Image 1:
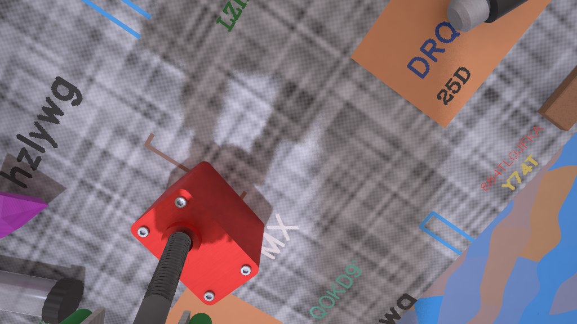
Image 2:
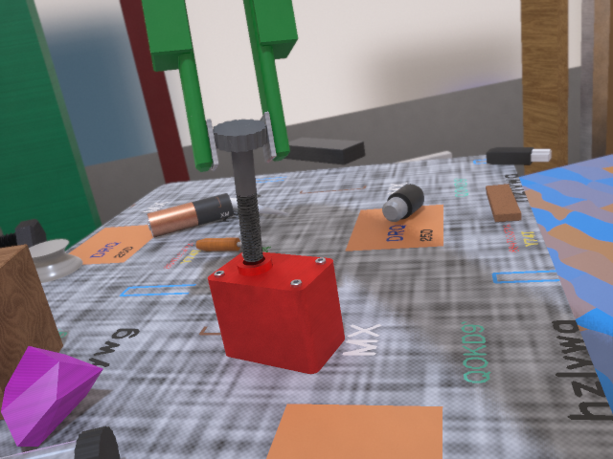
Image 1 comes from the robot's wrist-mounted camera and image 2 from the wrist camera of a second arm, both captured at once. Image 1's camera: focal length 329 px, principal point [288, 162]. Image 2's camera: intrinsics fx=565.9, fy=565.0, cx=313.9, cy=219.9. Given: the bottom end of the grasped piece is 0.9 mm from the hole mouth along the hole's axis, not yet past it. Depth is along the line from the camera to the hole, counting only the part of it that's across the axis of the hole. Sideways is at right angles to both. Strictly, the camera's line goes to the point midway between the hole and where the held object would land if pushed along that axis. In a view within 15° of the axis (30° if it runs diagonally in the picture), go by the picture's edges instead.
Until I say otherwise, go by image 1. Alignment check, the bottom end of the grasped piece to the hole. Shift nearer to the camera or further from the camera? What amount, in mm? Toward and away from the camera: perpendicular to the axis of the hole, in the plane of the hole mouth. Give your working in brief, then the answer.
Image 1: tip at [180, 240], hole at [180, 243]
Image 2: tip at [253, 257], hole at [254, 260]
Let g be the gap along the axis, d the offset away from image 1's camera, and s the offset to the right in image 1
s ≈ -0.7 mm
In image 1 it looks -0.9 mm out along the axis: 0.56 g + 0.83 d = -0.9
In image 2 it looks 1.5 mm out along the axis: 0.92 g - 0.37 d - 0.13 s = 1.5
Solving: g = 0.9 mm, d = -1.7 mm
=> further, 1.7 mm

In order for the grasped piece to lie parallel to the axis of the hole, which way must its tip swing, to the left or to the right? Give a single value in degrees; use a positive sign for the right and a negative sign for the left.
7

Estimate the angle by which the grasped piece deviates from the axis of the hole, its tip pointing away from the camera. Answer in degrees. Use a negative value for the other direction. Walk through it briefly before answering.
Tip at [180, 240]
30 mm back along its center line: [160, 293]
If it were straight, that would be at [154, 283]
The difference has a component of 7.2 px further from the camera
At about 2.35 px/mm, that's 7.2 / 2.35 = 3.1 mm
Its rear end leans asin(3.1 / 30) = 6° that way, so its tip points nearer to the camera
=> -6

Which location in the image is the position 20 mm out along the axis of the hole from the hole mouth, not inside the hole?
[164, 269]

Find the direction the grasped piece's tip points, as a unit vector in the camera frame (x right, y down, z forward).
[-0.06, -0.42, 0.90]

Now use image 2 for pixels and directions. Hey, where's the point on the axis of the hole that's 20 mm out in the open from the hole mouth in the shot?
[246, 222]

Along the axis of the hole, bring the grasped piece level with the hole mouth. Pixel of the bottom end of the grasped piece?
[253, 259]

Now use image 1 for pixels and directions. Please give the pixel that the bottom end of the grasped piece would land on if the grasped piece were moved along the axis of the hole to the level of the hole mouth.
[180, 239]

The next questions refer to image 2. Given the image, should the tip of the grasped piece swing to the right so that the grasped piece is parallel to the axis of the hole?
yes

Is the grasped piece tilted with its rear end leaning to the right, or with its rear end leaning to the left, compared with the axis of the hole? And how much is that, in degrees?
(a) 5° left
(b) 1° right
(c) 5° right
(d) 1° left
c
